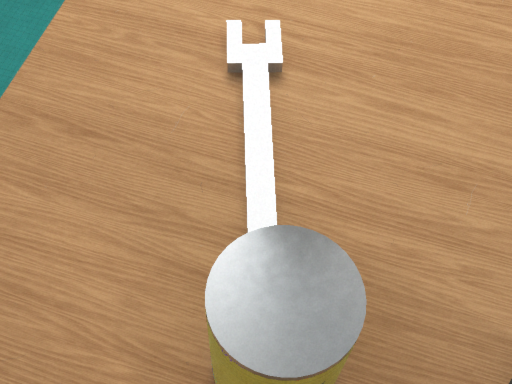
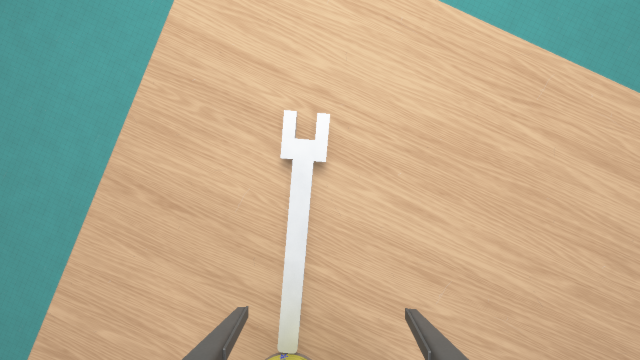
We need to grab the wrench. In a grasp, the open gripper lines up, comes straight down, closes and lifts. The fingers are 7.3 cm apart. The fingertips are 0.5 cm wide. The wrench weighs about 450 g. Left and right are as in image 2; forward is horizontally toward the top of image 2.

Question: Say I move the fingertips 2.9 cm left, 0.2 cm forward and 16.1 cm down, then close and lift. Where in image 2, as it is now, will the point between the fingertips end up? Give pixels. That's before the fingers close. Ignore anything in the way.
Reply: [296, 231]

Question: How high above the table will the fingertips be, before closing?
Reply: 0.8 cm

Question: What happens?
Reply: It's held firmly, and lifts cleanly.

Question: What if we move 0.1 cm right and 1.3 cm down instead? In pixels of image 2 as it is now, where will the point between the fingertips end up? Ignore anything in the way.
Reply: [327, 300]

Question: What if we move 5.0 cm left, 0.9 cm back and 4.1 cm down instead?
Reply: [242, 294]

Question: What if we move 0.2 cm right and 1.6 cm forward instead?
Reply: [331, 278]

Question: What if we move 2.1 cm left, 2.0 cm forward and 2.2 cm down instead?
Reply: [287, 256]
